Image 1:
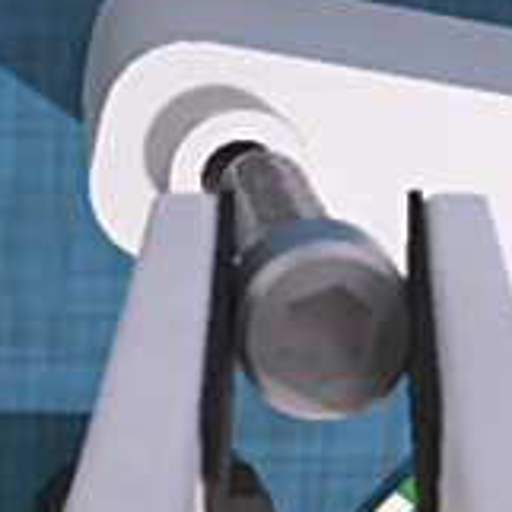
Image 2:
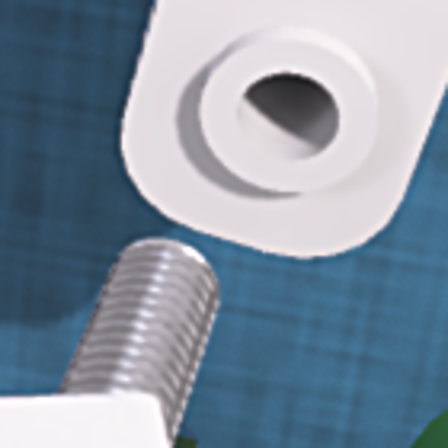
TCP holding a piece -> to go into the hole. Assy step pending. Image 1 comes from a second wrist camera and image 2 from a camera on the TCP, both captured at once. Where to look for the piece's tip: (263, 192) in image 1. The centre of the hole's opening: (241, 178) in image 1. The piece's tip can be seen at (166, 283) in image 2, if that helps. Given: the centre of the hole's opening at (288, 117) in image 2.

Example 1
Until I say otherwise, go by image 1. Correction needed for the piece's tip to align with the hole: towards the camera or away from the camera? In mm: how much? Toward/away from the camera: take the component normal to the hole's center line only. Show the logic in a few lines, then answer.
Image 1: tip at (263, 192), hole at (241, 178)
Image 2: tip at (166, 283), hole at (288, 117)
Let g be the gap along the axis, d the offset away from image 1's camera, and s the offset to the right in image 1
s ≈ 1.9 mm
In image 1 it looks 2.1 mm out along the axis: 0.37 g + 0.93 d - 0.01 s = 2.1
In image 2 it looks 15.4 mm out along the axis: 0.52 g - 0.25 d - 0.82 s = 15.4
Solving: g = 28.3 mm, d = -9.0 mm
Final answer: Away, 9.0 mm

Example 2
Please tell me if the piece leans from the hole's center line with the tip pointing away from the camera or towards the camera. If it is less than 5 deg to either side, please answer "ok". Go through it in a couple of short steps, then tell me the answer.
Tip at (263, 192)
30 mm back along its center line: (301, 275)
If it were straight, that would be at (303, 311)
The difference has a component of 33.4 px towards the camera
At about 9.9 px/mm, that's 33.4 / 9.9 = 3.4 mm
Its back end leans asin(3.4 / 30) = 7° that way, so its tip points away from the camera
Final answer: Away
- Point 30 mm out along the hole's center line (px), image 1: (272, 276)
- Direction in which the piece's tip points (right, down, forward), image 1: [-0.15, -0.18, 0.97]
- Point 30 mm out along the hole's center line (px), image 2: (271, 301)
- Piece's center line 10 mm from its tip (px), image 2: (138, 356)
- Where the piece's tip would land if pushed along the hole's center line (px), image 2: (197, 114)
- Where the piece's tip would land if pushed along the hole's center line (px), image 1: (235, 109)
